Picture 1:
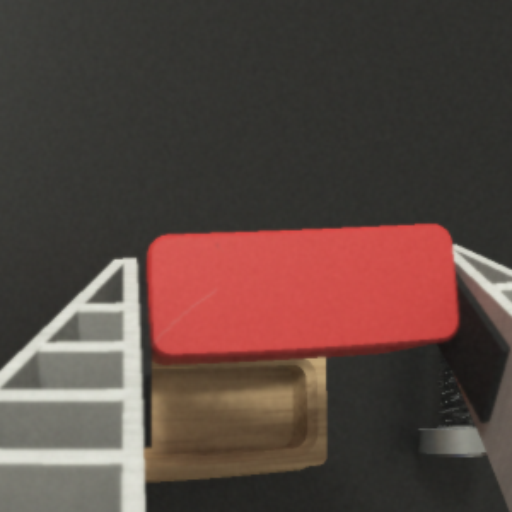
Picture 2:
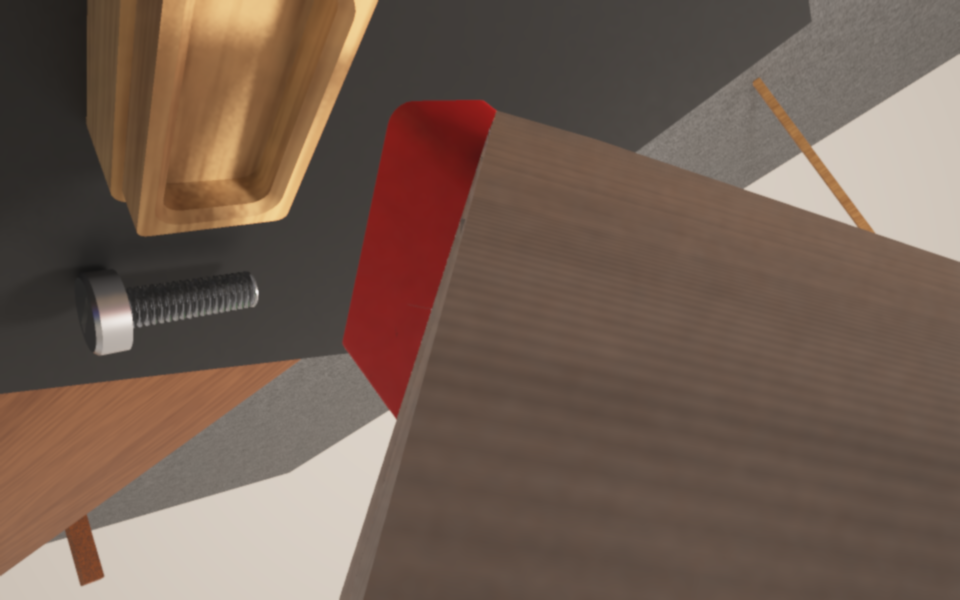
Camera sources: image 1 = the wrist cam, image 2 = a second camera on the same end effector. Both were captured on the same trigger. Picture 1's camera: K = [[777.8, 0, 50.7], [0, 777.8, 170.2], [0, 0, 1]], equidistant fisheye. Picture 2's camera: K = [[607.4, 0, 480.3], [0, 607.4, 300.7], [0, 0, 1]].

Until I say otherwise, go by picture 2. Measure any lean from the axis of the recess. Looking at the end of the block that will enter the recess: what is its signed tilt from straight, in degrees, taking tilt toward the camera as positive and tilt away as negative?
-17.4°
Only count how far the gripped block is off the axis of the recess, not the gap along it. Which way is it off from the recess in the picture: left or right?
Right
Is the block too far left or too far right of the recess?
right
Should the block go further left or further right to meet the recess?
left
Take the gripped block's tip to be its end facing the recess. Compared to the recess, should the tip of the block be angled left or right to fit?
Right.
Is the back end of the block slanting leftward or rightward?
It slants rightward.
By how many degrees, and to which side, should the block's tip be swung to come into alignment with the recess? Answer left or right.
11.1 degrees, right
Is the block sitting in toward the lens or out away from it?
out
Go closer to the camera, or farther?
Closer.
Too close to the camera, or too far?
Too far.
